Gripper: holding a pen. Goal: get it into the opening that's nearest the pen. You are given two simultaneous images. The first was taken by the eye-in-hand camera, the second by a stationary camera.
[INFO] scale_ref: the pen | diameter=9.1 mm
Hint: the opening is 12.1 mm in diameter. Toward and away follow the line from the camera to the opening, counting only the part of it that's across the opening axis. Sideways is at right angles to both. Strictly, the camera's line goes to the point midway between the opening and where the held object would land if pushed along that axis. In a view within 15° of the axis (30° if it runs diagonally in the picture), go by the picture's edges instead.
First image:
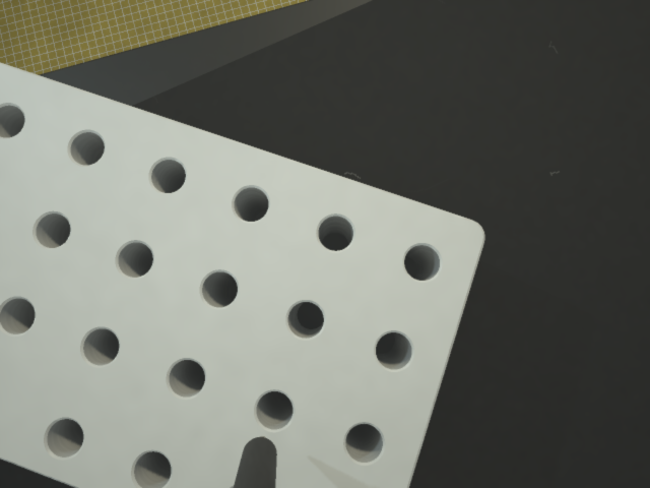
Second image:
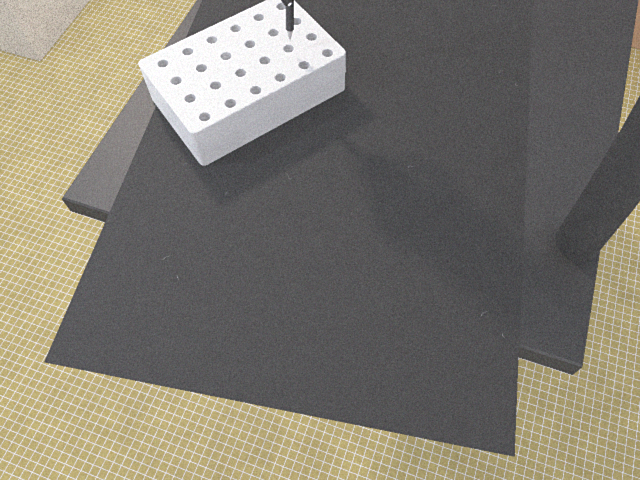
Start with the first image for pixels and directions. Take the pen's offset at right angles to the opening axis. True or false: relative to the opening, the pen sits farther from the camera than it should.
True

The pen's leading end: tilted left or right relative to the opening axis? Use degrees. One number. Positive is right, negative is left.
-5

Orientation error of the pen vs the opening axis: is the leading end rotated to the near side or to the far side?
Far side

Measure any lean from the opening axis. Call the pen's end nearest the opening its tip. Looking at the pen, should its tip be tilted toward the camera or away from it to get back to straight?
toward
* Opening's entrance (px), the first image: [274, 410]
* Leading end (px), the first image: [262, 436]
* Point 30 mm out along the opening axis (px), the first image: [260, 438]
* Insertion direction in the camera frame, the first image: [0.01, 0.12, 0.99]
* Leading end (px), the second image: [289, 41]
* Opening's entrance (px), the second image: [288, 48]
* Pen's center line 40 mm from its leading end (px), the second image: [289, 9]
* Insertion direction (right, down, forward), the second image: [0.02, 0.48, 0.87]
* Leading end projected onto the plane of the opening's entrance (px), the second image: [290, 50]
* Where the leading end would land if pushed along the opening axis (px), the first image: [268, 424]
